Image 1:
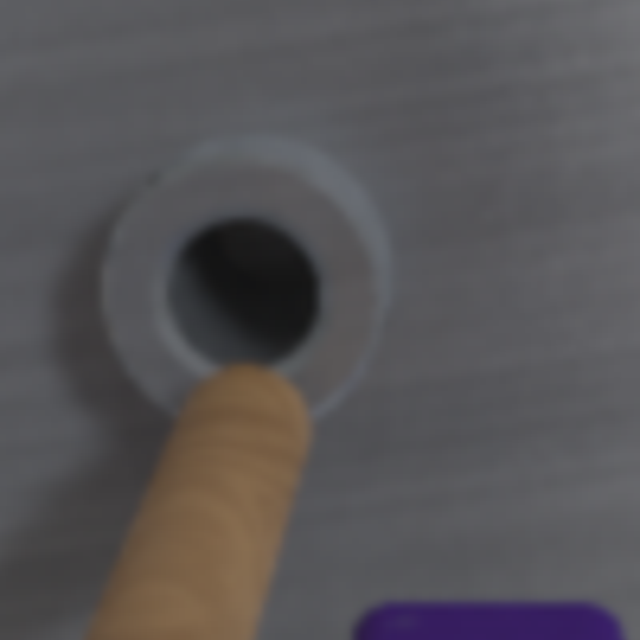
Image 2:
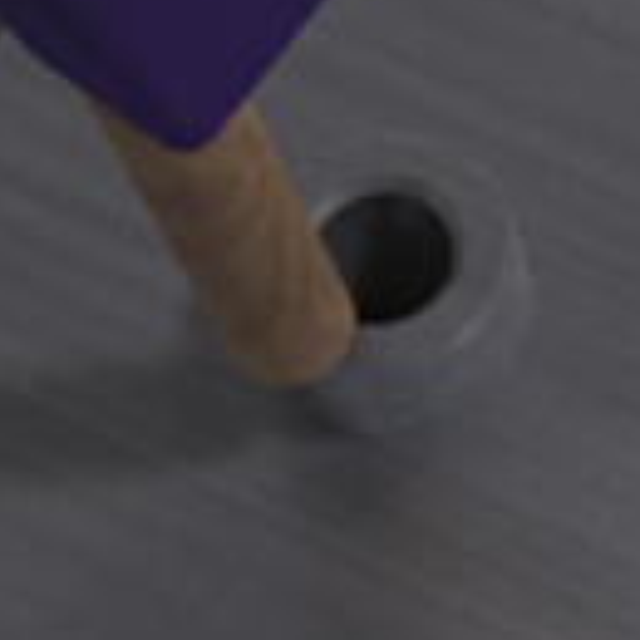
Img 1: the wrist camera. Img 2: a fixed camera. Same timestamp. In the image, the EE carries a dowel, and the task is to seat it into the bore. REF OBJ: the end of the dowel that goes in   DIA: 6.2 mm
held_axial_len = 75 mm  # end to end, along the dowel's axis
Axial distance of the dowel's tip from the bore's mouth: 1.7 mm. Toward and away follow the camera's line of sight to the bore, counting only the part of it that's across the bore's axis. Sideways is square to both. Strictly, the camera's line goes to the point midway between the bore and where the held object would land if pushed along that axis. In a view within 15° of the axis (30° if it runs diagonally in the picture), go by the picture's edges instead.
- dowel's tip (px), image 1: (245, 428)
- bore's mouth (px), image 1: (242, 297)
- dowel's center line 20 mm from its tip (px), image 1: (201, 552)
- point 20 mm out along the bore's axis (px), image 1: (197, 385)
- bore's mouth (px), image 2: (377, 251)
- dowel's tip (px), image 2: (290, 327)
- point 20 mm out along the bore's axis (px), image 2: (293, 39)
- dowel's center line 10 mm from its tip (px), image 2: (240, 233)
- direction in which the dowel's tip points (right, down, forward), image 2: [0.10, 0.54, 0.83]
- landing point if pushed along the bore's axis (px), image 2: (297, 343)
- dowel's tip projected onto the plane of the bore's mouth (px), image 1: (248, 421)
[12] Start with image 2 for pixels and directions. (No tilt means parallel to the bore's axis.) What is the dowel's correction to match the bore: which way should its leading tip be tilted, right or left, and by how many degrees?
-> Left, 2 degrees
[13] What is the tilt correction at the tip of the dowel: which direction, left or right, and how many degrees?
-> Left, 2°
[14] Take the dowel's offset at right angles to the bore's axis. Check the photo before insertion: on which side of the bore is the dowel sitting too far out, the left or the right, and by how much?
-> The left, 5.2 mm
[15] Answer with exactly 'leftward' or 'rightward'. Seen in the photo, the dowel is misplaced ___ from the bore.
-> leftward
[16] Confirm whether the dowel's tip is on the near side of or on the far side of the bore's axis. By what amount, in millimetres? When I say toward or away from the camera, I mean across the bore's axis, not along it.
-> near side, 2.9 mm
